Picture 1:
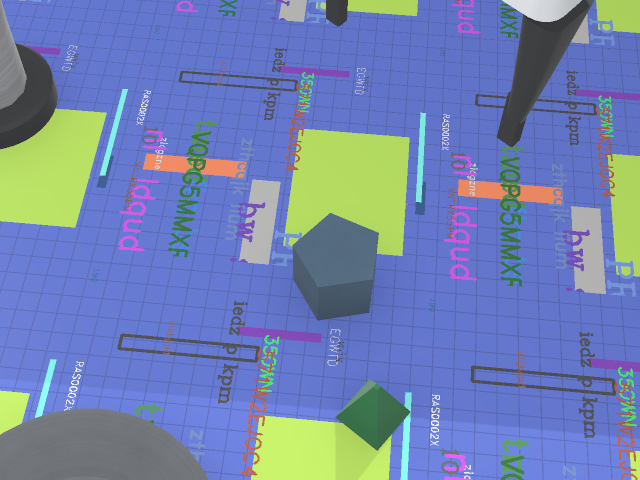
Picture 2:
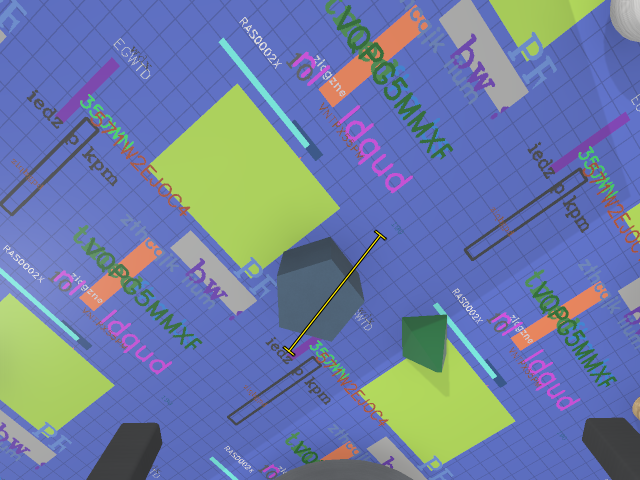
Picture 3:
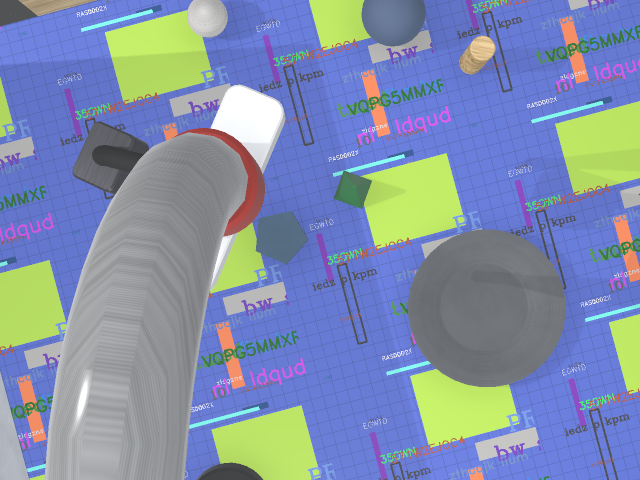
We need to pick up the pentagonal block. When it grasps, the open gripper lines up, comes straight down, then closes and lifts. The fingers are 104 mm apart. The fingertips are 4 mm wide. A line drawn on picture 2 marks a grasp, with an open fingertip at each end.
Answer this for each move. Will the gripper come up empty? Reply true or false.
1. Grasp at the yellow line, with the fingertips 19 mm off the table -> false
